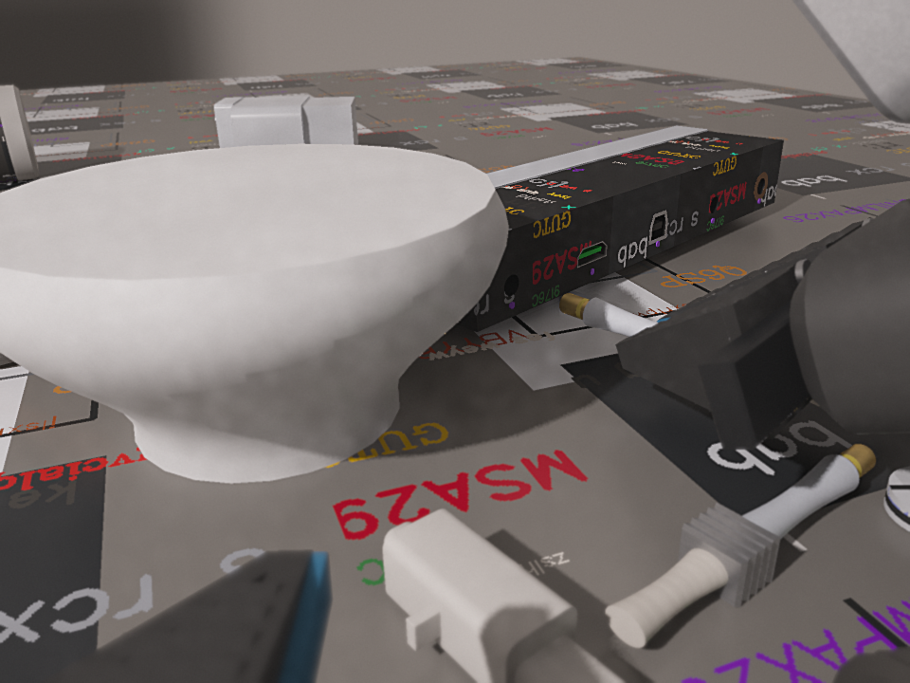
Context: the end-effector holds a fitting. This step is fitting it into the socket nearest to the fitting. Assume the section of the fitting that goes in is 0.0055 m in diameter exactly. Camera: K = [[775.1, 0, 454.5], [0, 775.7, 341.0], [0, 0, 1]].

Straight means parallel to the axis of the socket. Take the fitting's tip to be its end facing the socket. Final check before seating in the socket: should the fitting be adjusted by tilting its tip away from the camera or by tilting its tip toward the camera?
It should be adjusted by tilting its tip 3.3° toward the camera.

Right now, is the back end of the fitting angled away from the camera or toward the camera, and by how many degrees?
Toward the camera, 3.3 degrees

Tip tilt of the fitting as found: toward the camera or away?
As found, the tip is tilted 3.3° away from the camera.
